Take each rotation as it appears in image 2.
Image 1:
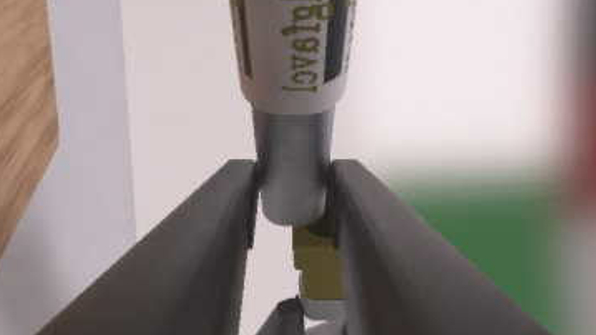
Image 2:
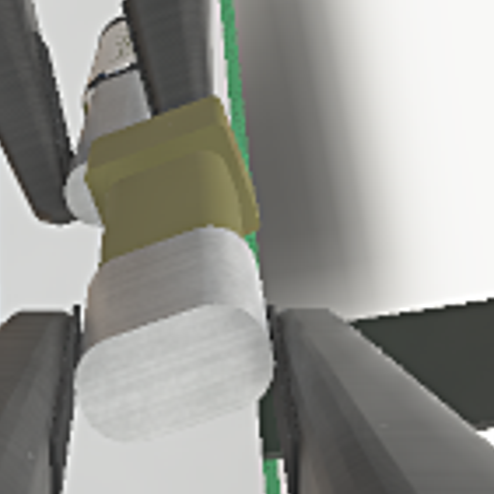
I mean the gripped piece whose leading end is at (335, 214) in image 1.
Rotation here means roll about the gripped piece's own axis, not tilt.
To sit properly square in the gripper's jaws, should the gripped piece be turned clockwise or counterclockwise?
Clockwise
